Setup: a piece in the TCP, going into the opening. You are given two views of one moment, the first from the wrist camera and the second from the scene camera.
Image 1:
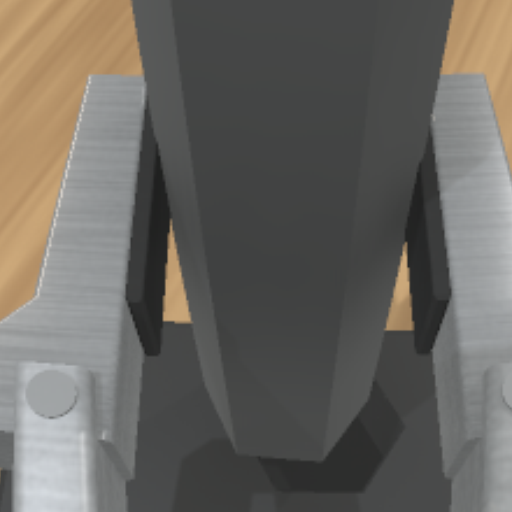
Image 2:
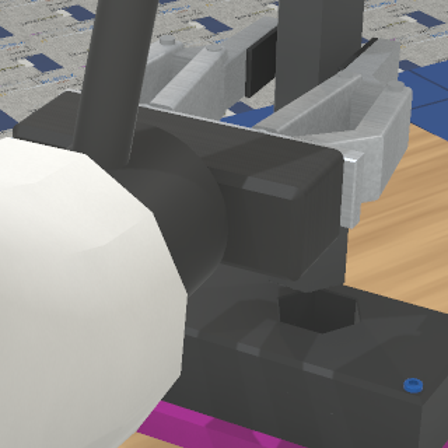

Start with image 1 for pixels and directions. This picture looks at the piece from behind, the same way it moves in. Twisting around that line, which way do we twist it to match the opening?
Counterclockwise.
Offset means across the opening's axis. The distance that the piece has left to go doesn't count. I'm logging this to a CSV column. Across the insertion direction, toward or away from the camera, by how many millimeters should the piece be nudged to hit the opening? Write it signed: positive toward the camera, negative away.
2.3
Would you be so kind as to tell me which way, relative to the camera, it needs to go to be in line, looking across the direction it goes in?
Toward the camera
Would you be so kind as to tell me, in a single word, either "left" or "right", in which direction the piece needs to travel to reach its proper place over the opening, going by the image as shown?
right
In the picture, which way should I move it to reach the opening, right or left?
right
